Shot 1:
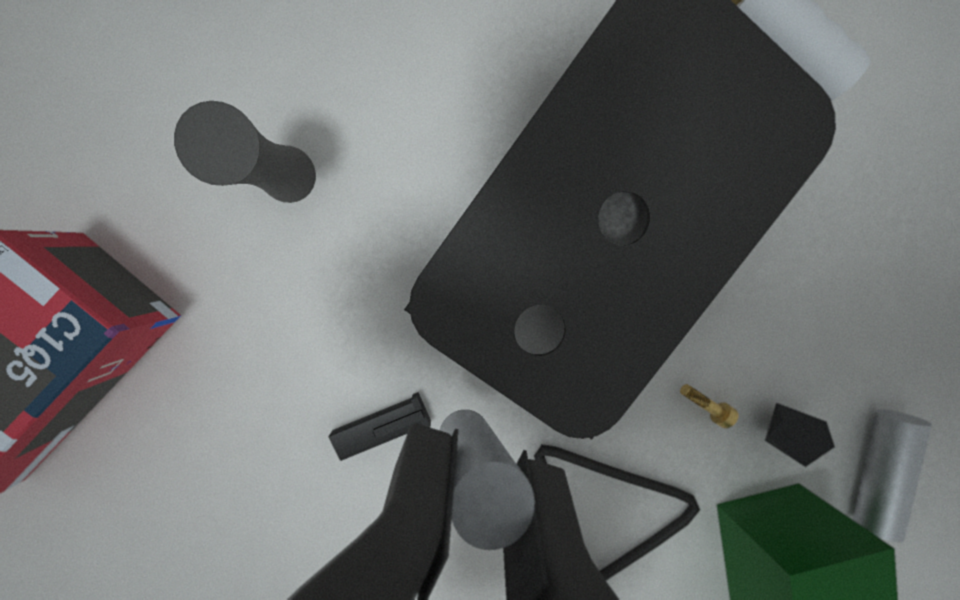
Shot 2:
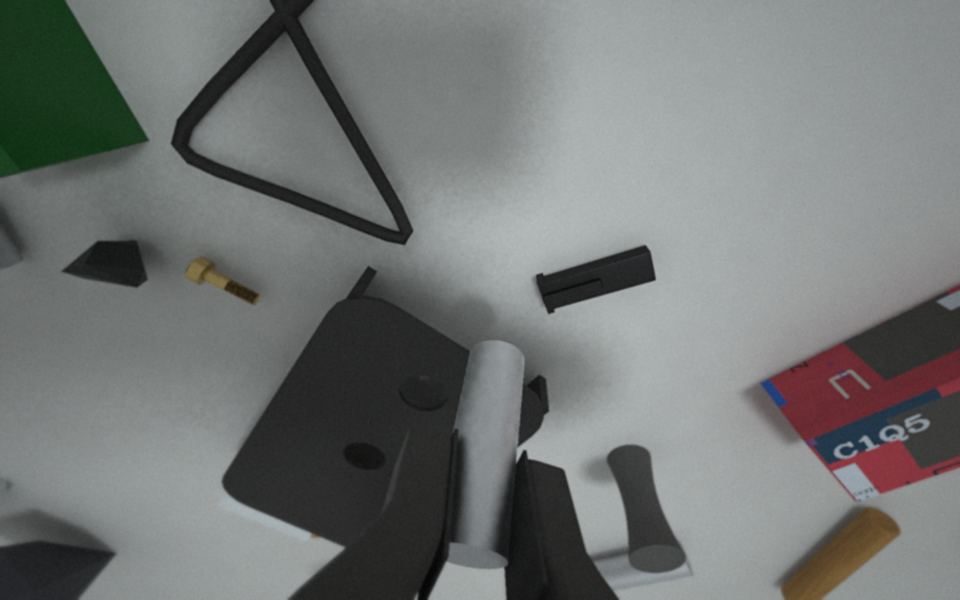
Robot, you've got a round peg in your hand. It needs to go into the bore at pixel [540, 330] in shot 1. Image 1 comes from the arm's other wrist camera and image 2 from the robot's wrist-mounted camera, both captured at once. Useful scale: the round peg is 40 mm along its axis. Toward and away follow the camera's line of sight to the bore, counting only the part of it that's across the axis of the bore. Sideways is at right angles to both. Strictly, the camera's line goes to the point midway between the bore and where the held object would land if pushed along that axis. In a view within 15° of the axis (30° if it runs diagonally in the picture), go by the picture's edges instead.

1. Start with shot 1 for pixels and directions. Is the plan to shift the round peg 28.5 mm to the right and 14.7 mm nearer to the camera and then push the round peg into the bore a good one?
Not yet. Tilt the round peg's rear end 8° to the left and 10° further from the camera, pivoting on its tip. Then make that move, and slide it straight in.
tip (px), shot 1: (464, 435)
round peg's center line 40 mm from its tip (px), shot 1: (492, 504)
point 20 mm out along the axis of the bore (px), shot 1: (560, 349)
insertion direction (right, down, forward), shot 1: [-0.07, -0.14, 0.99]
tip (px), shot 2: (496, 358)
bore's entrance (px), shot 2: (423, 394)
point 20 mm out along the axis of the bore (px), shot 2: (407, 452)
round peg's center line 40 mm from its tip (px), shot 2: (467, 554)
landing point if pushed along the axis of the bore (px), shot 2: (498, 330)
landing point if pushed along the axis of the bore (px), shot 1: (463, 416)
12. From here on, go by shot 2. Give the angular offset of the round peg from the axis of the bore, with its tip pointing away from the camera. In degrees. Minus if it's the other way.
-12
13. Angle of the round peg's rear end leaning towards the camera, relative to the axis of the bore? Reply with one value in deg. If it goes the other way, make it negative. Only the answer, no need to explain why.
-12
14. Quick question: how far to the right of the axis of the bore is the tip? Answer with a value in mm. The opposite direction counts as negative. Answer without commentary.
17.1
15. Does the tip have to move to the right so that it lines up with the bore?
no
